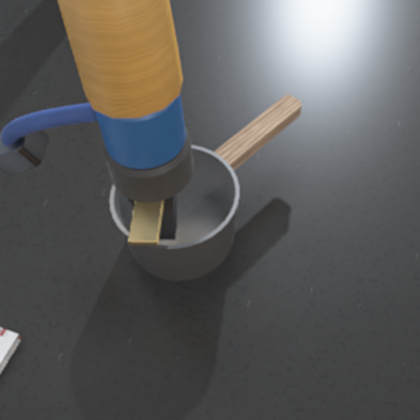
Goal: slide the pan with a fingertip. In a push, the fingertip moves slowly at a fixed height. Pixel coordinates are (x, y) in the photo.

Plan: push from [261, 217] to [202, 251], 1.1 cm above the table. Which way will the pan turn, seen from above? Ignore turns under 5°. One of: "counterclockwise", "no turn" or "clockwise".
clockwise
